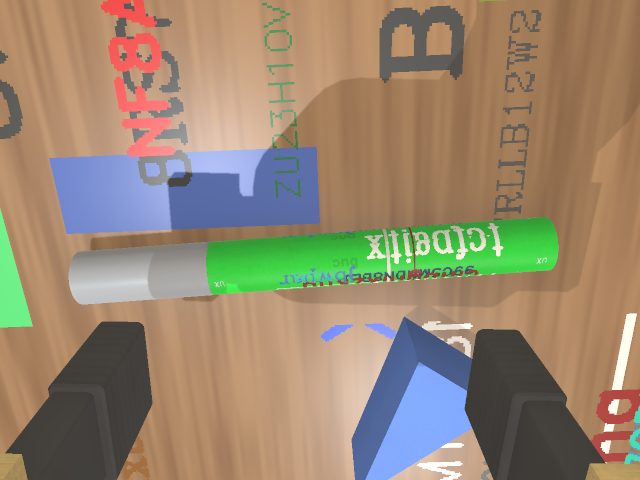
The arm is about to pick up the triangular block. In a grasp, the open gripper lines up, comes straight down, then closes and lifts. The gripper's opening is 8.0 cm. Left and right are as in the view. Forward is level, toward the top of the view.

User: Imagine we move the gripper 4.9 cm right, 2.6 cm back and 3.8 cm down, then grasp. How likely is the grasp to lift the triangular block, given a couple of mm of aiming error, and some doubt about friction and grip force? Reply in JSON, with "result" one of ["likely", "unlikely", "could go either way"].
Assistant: {"result": "likely"}
